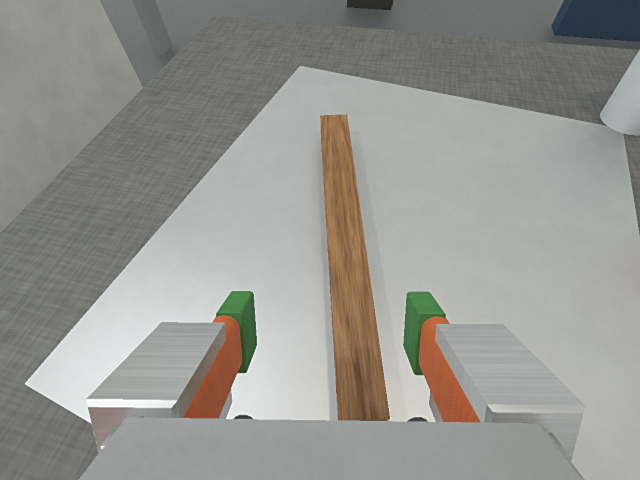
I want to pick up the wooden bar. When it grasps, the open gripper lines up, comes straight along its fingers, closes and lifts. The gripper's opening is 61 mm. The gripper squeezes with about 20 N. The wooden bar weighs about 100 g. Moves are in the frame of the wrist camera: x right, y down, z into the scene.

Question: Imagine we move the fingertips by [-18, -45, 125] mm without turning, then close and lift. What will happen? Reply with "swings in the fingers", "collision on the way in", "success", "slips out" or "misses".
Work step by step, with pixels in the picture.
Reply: Open fingertips: [264, 224] and [341, 224]
Their height above the table: 15 mm
Way in: a finger hits the wooden bar at [344, 250].
Answer: collision on the way in
